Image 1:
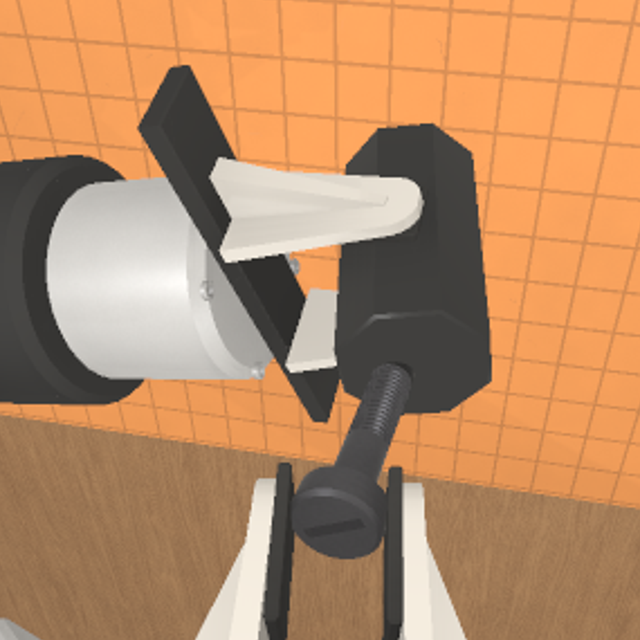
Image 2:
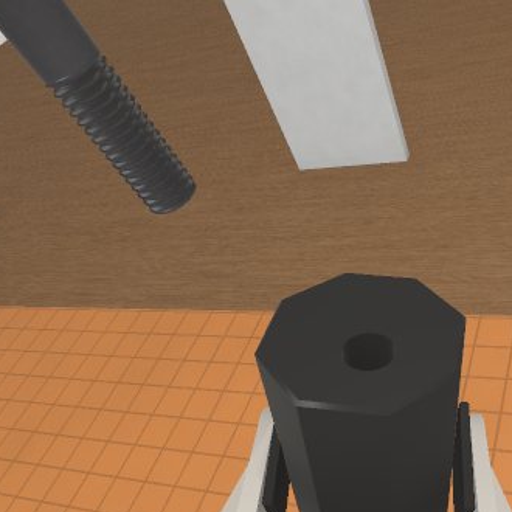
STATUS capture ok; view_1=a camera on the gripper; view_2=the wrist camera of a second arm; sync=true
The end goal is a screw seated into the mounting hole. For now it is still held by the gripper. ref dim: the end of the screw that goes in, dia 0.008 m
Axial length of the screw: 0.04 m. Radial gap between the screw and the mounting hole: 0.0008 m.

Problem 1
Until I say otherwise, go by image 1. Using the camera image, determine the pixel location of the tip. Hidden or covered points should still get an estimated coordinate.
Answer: (391, 380)
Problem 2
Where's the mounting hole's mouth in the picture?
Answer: (395, 375)
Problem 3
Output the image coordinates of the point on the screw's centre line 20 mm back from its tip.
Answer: (365, 446)
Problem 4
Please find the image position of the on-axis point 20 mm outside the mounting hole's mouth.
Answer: (395, 443)
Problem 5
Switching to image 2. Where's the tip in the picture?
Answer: (173, 197)
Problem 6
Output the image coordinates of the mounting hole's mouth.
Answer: (368, 351)
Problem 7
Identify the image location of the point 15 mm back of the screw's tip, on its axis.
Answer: (101, 103)
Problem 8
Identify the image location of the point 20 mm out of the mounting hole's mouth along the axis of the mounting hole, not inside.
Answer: (361, 253)
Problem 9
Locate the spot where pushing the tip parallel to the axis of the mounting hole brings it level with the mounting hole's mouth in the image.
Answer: (217, 328)
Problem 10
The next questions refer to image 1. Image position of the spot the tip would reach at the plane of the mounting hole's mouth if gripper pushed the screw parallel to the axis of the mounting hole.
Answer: (392, 286)
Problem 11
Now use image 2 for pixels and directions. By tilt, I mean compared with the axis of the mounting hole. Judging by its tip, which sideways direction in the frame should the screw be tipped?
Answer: Left
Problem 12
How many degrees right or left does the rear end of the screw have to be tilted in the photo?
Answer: 18.3° right.
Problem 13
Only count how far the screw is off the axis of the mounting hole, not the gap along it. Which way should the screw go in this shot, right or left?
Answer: It should go right.
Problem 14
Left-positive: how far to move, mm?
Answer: -25.1 mm
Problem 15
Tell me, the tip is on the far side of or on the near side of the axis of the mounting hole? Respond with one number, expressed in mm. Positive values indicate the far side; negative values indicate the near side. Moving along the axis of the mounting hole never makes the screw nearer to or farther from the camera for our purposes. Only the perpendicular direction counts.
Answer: 13.8
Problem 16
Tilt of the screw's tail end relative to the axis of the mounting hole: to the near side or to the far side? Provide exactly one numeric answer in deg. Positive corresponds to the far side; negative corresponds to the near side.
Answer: -4.4
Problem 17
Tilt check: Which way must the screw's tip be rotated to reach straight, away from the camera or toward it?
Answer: The tip must be rotated 4.4° toward the camera.
